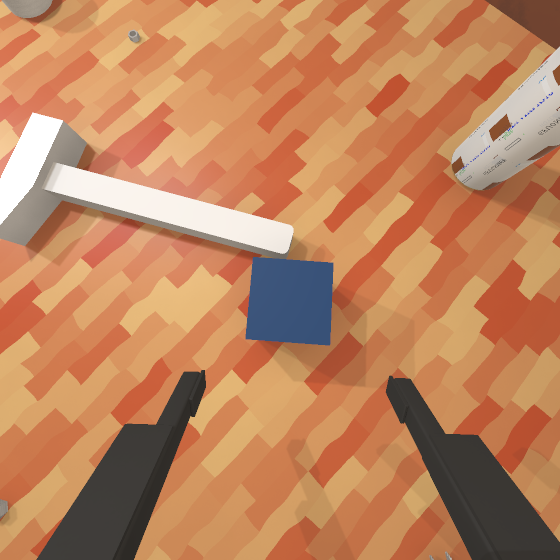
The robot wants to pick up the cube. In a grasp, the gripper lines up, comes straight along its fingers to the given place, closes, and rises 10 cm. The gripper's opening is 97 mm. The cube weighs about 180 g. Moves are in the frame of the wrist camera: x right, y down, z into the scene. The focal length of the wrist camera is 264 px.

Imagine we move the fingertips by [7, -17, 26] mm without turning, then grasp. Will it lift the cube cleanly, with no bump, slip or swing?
No

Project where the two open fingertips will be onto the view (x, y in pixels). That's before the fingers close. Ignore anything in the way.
[228, 336] and [381, 341]

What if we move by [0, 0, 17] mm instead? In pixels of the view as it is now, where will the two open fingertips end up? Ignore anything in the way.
[213, 367] and [375, 372]

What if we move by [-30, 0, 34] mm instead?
[175, 359] and [321, 363]

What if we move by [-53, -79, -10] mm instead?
[94, 227] and [289, 233]

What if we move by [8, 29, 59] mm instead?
[237, 387] and [365, 391]
